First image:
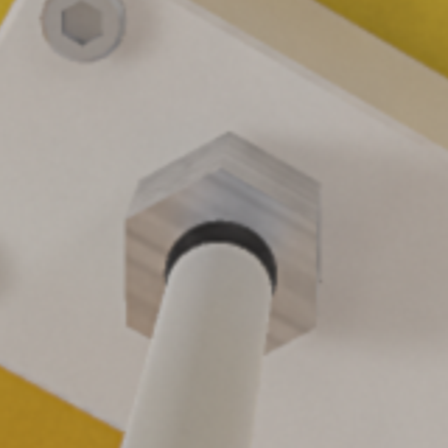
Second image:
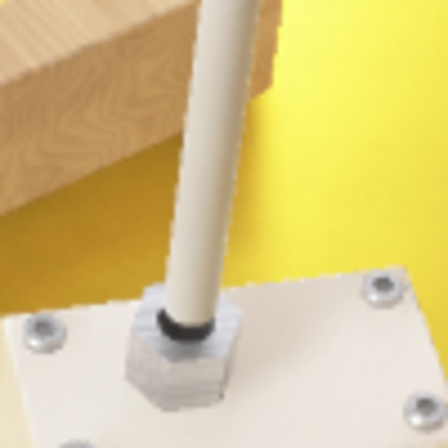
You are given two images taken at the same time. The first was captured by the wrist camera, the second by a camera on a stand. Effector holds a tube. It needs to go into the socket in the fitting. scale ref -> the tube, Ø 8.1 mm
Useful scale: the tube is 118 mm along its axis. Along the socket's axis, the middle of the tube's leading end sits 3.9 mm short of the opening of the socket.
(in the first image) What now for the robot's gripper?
It's lined up and straight, so guide it straight in.
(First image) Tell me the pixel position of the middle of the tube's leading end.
[219, 293]
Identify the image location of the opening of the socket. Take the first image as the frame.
[220, 274]
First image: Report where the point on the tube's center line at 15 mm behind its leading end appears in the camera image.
[206, 357]
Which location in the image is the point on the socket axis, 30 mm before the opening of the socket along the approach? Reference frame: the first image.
[192, 408]
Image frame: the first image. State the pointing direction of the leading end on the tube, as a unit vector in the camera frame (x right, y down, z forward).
[-0.05, -0.27, 0.96]
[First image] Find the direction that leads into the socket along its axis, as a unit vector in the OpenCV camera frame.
[-0.05, -0.27, 0.96]
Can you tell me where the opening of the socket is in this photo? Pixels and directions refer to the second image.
[186, 320]
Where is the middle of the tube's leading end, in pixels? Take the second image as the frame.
[190, 304]
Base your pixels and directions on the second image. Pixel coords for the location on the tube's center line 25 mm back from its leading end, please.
[205, 192]
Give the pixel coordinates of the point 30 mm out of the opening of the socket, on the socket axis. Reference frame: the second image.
[204, 186]
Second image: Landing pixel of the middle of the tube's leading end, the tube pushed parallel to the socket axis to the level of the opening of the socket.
[188, 321]
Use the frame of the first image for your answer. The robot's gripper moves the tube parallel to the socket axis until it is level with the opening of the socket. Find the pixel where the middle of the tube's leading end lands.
[222, 278]
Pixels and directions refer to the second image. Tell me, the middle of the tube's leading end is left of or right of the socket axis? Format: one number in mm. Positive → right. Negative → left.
0.3
